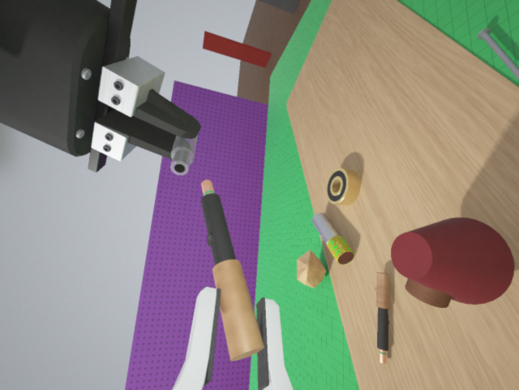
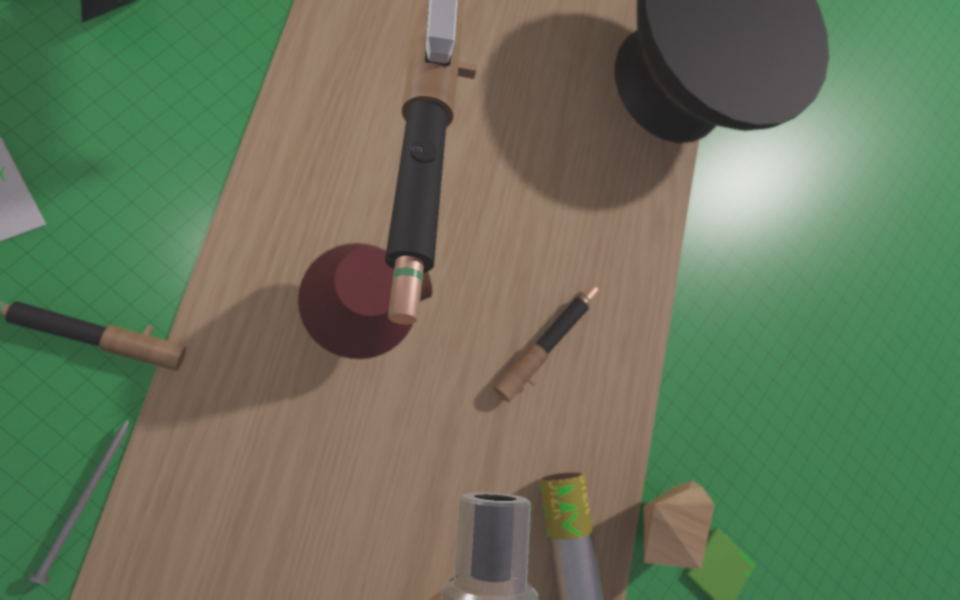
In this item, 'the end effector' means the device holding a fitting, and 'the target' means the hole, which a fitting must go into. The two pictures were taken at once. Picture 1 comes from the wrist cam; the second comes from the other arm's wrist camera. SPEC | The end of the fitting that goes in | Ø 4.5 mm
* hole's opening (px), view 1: (179, 168)
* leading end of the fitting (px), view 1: (206, 183)
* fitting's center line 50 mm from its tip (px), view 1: (233, 296)
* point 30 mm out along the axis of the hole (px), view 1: (170, 208)
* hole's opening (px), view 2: (495, 497)
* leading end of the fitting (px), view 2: (402, 319)
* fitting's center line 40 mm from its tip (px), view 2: (427, 114)
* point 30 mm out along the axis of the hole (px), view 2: (508, 275)
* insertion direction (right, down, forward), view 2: [-0.06, 0.98, -0.17]
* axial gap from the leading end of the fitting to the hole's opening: 24.2 mm
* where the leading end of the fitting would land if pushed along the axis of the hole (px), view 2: (388, 481)
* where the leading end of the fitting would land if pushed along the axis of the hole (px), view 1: (209, 153)
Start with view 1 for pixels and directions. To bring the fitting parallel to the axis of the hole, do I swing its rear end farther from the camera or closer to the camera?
closer
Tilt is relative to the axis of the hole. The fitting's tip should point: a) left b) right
b
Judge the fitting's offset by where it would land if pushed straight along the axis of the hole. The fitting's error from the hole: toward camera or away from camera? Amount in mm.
Toward camera, 12.4 mm.
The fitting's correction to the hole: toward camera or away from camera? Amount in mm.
Away from camera, 12.4 mm.
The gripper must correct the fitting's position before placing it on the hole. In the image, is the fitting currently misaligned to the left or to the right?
To the right
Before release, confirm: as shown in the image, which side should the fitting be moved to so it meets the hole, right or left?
Left
